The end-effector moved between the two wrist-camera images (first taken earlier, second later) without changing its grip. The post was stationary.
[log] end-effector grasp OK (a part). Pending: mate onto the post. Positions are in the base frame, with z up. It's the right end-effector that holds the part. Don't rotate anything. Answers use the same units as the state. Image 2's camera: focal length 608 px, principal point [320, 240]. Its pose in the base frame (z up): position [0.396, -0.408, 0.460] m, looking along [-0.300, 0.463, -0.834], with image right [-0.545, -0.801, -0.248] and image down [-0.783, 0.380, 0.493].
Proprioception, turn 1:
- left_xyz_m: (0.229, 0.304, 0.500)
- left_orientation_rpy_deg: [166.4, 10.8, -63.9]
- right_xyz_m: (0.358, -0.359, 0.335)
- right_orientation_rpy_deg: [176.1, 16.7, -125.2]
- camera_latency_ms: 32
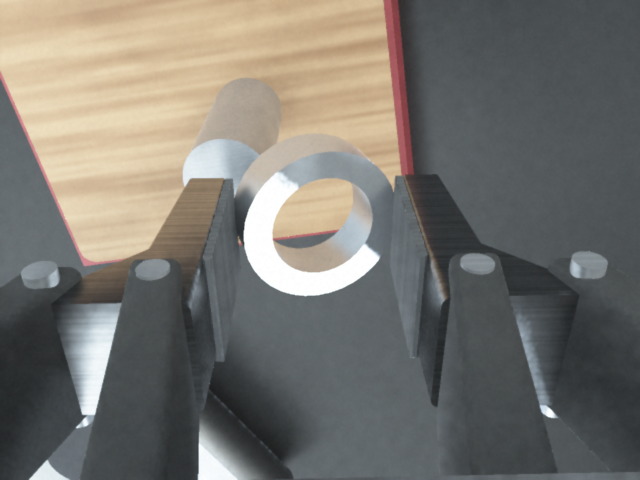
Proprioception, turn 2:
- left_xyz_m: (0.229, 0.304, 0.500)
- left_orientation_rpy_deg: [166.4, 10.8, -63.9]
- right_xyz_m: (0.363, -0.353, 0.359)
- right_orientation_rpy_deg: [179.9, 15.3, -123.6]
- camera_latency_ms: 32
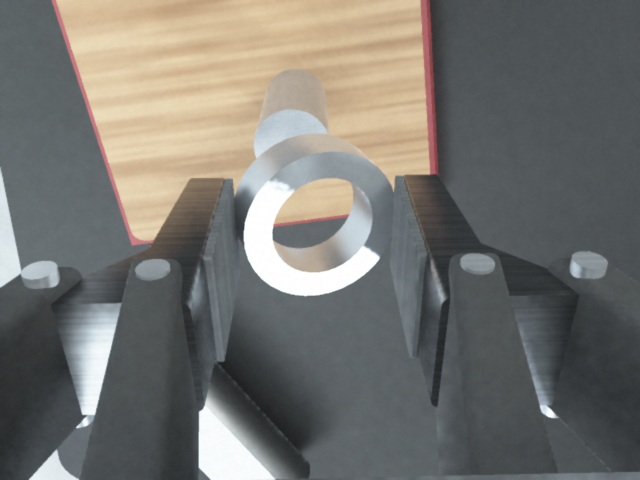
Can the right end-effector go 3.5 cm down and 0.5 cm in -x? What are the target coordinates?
(0.358, -0.353, 0.324)
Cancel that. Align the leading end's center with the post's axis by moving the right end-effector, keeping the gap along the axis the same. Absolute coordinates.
(0.365, -0.350, 0.360)
